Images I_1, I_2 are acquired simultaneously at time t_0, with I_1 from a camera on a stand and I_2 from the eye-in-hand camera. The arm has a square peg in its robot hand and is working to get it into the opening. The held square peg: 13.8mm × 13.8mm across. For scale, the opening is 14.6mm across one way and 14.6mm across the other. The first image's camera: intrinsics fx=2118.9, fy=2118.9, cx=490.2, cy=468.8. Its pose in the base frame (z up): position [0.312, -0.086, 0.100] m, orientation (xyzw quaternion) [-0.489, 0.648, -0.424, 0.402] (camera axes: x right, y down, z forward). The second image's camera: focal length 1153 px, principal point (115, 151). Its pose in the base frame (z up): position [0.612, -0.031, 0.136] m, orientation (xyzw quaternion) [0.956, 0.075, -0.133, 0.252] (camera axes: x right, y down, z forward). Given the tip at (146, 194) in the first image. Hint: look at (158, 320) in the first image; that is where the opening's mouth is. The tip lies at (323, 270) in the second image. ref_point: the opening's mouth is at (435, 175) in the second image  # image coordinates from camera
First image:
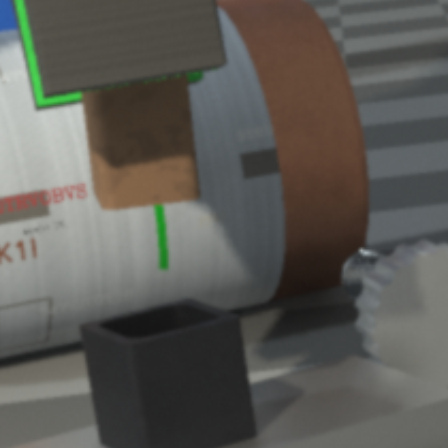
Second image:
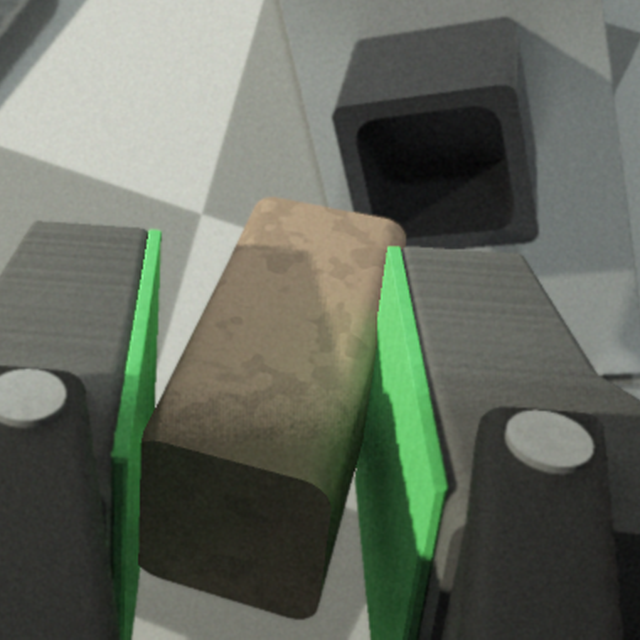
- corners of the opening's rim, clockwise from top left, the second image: (351, 121), (497, 102), (518, 228), (378, 241)
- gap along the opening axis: 20 mm
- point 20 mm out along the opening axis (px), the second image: (421, 281)
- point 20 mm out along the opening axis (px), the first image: (137, 186)
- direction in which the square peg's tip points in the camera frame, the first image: [0.06, 0.93, 0.37]
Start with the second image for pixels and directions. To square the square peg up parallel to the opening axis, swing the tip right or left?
left
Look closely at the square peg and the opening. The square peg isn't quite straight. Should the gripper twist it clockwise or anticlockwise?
anticlockwise
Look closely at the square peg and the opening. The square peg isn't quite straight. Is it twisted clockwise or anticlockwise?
clockwise
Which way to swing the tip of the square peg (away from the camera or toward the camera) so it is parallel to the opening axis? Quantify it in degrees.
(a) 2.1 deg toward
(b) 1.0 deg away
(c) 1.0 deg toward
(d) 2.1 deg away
d
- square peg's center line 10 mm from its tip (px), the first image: (138, 123)
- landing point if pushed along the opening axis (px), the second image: (350, 165)
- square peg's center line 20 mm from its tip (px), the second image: (269, 415)
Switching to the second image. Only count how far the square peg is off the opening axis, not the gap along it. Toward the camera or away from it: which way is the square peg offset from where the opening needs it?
Away
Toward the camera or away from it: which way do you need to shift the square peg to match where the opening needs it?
Toward
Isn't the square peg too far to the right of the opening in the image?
No
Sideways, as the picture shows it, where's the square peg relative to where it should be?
Too far left
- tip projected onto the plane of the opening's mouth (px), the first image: (169, 333)
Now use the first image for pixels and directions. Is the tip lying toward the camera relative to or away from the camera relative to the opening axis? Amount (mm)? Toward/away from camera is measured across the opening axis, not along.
9 mm toward
